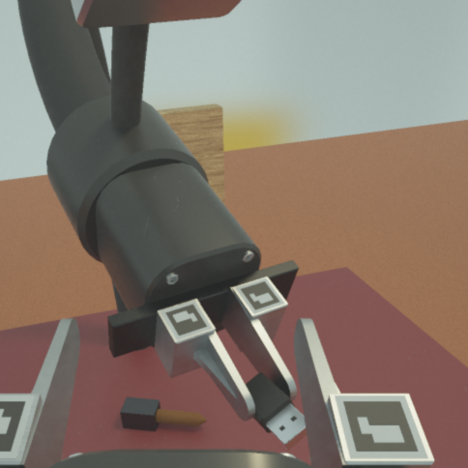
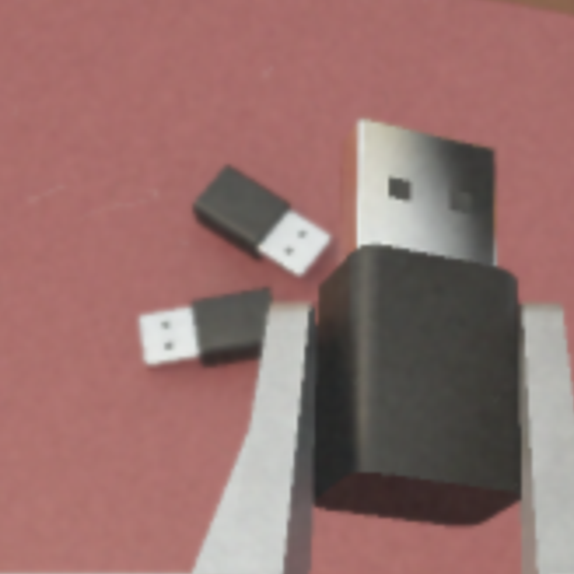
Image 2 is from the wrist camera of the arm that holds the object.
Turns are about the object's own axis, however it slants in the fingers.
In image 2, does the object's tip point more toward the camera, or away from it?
Away

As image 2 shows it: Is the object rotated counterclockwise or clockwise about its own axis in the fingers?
Clockwise

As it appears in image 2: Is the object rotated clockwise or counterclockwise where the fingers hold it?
Clockwise
